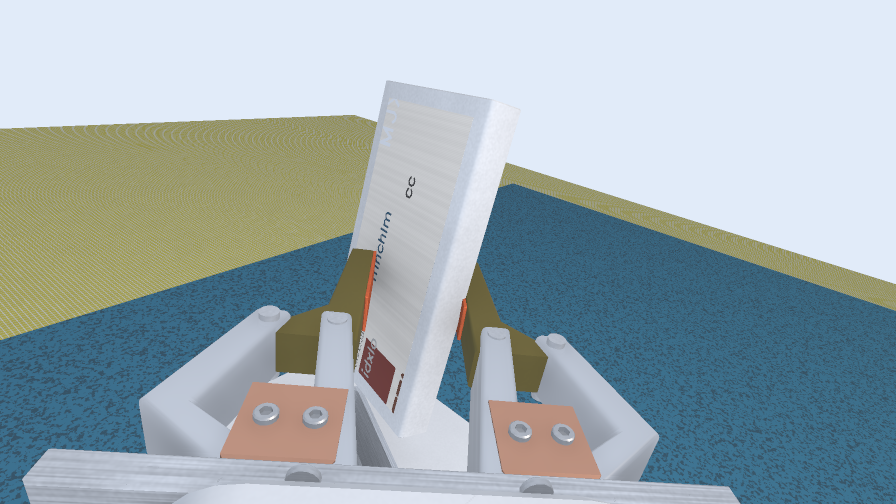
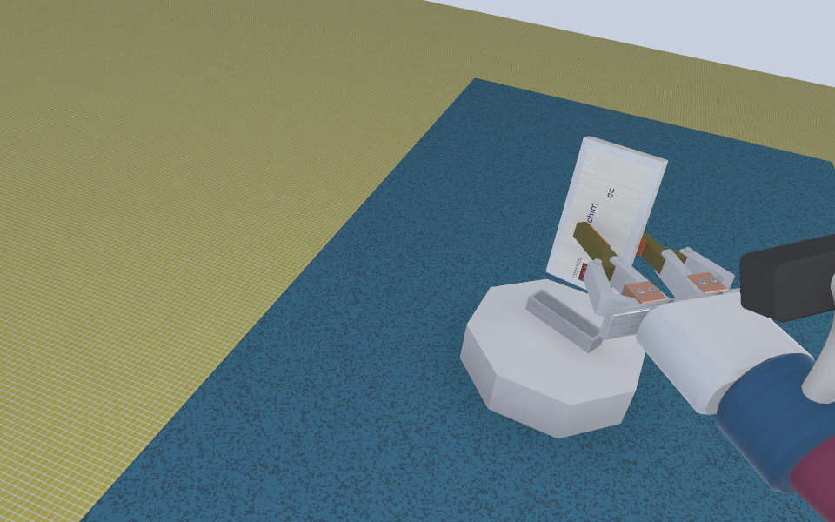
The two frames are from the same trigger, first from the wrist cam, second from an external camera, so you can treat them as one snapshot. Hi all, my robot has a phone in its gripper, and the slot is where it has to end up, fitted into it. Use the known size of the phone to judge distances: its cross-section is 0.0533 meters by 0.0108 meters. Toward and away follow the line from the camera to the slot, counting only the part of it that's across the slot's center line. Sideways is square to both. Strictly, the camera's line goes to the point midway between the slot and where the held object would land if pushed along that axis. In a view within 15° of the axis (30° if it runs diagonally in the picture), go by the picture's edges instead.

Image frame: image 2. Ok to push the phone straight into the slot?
No. Tilt the phone's tail end 11° to the near side, pivoting on its lower end. Turn it 8° clockwise, as seen from its tail end. Shift the phone 4 mm left and 3 mm to the far side. Then slide it straight in.

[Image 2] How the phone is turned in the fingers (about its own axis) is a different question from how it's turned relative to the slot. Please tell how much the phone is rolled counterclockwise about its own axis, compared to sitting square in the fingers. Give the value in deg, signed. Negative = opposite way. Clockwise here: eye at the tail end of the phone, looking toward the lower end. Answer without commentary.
+32
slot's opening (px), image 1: (363, 440)
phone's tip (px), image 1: (372, 386)
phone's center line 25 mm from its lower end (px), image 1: (389, 320)
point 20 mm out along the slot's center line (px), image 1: (367, 399)
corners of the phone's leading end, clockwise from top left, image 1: (326, 348), (352, 345), (428, 432), (398, 439)
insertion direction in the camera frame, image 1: [-0.16, 0.89, 0.43]
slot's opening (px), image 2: (566, 313)
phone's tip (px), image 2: (582, 284)
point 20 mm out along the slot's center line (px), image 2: (573, 292)
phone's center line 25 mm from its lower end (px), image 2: (592, 252)
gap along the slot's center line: 30 mm
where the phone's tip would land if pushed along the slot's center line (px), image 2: (571, 317)
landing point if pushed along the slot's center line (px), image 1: (365, 450)

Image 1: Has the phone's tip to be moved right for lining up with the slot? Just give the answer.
no

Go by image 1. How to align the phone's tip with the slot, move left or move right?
left
